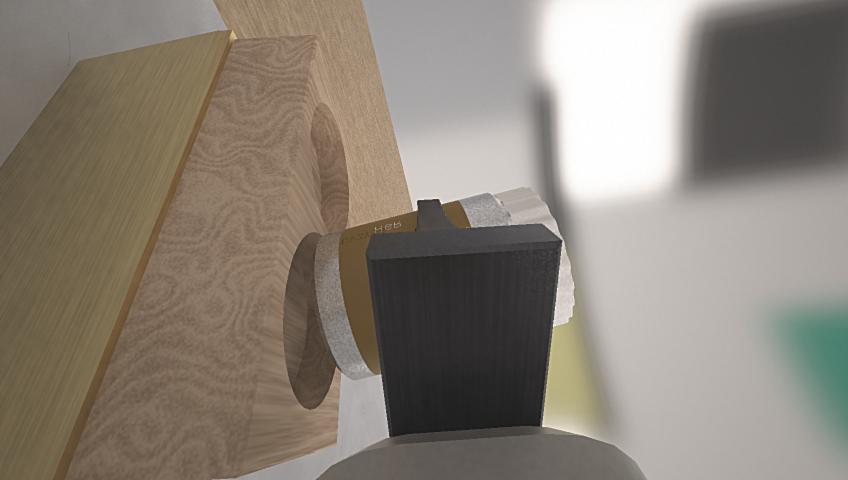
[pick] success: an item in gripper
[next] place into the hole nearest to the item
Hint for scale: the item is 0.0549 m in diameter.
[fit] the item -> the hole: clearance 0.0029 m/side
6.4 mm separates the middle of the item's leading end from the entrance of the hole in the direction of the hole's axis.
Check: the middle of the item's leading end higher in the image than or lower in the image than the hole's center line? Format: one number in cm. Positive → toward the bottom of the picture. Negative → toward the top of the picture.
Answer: -0.33
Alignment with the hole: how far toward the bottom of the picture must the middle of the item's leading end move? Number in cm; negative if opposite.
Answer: +0.33
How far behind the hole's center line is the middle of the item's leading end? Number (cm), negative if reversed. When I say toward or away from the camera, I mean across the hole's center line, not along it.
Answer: +0.51
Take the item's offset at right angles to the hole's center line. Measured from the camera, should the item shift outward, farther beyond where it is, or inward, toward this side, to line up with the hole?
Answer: Inward
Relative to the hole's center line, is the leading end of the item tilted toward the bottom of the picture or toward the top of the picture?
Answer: down
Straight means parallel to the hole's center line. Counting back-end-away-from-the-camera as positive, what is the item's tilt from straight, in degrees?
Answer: -3 degrees
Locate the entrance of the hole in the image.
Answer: [319, 315]
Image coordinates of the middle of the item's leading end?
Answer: [340, 305]
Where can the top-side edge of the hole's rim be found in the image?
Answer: [319, 234]
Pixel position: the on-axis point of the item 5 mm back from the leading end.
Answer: [353, 301]
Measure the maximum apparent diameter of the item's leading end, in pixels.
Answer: 137
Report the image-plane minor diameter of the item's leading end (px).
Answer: 44
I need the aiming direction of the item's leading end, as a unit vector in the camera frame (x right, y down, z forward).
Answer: [-0.97, 0.25, 0.02]
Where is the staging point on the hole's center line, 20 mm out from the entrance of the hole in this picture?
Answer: [374, 312]
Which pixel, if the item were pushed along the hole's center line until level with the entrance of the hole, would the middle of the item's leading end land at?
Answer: [323, 306]
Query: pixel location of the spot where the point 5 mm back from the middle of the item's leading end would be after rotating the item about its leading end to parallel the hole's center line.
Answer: [353, 304]
